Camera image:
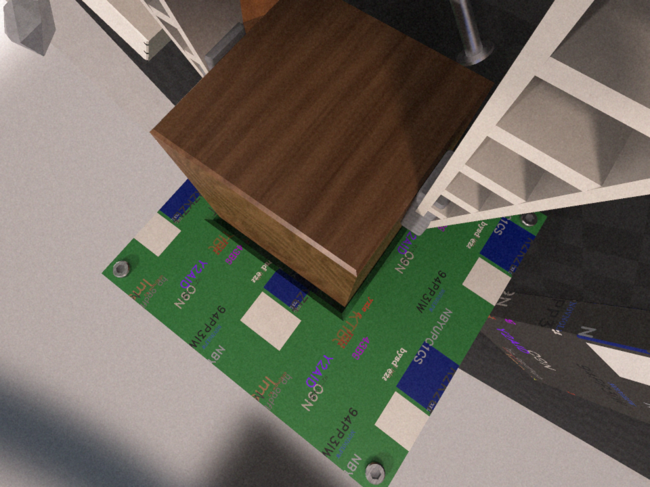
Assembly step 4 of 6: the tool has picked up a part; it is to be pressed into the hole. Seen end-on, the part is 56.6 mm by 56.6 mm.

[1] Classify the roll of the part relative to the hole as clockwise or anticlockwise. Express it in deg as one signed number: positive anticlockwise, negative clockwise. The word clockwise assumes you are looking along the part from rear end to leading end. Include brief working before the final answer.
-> Across its leading end, its midline runs from (269, 163) to (387, 242)
Matched to the hole, that would run from (269, 163) to (387, 242)
So it's rolled about 0°
Answer: 0

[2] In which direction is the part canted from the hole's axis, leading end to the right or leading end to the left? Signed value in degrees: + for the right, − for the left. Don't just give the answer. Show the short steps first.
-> Leading end at (326, 201)
50 mm back along its center line: (325, 119)
If it were straight, that would be at (326, 120)
The difference has a component of 1.2 px to the left
At about 4.14 px/mm, that's 1.2 / 4.14 = 0.3 mm
Its rear end leans asin(0.3 / 50) = 0° that way
Answer: 0

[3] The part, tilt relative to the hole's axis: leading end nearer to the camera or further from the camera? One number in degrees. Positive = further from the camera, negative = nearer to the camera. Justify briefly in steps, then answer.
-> Leading end at (326, 201)
50 mm back along its center line: (325, 119)
If it were straight, that would be at (326, 120)
The difference has a component of 0.7 px further from the camera
At about 3.58 px/mm, that's 0.7 / 3.58 = 0.2 mm
Its rear end leans asin(0.2 / 50) = 0° that way
Answer: 0

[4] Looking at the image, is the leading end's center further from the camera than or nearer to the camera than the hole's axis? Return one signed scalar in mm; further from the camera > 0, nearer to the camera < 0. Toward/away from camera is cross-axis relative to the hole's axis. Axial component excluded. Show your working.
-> Leading end at (326, 201), hole at (323, 201)
Gap along the axis ≈ 0.3 mm
Pushed straight in, it lands at (326, 201)
Its miss has a component of 0.5 px nearer to the camera
Scale that way ≈ 2.46 px/mm
Offset = 0.5 / 2.46 = 0.2 mm
Answer: -0.2
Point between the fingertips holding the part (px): (325, 148)
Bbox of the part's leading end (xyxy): [223, 114, 427, 303]
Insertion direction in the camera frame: [0.00, 0.28, 0.96]
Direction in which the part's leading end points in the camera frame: [0.01, 0.28, 0.96]
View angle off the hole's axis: 23 degrees
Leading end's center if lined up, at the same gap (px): (323, 200)
